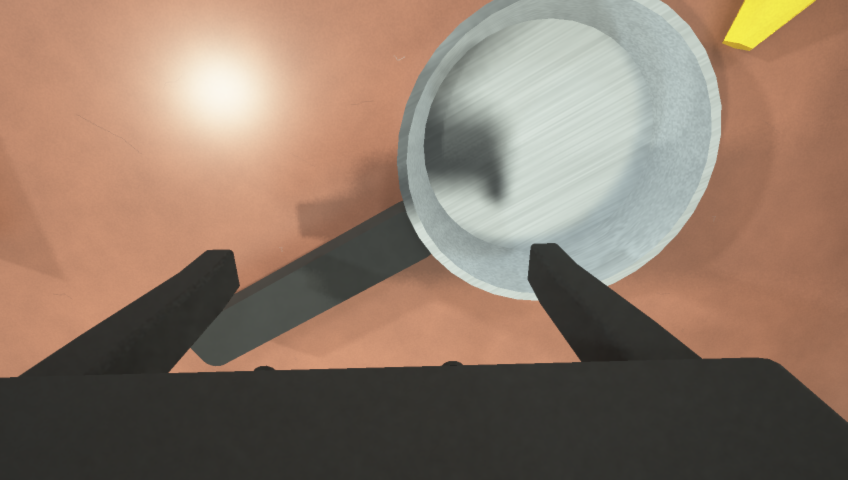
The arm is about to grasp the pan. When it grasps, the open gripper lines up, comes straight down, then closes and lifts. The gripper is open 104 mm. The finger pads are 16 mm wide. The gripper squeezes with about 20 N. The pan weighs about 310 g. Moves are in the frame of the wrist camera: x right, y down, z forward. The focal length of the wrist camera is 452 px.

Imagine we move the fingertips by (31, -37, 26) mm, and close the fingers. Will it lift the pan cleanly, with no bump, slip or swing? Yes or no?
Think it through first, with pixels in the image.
Open fingertips: (337, 173) and (588, 170)
Their height above the table: 11 mm
Way in: clear.
The fingers overlap it by 21 mm from their tips.
Width at the pads: 9 mm
Once gripped, the pads press on it about 15° from head-on.
Weight: about 310 g
Center of mass: (517, 163), 44 mm horizontally from the middle of where it's gripped
That's more twist than the pads can resist.
Answer: No

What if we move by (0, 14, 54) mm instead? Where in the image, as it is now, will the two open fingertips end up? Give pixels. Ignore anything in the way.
(283, 291) and (502, 286)

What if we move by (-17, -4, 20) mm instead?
(216, 256) and (475, 251)

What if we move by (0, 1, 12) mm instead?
(250, 270) and (521, 265)

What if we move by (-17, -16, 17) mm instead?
(211, 224) and (477, 220)
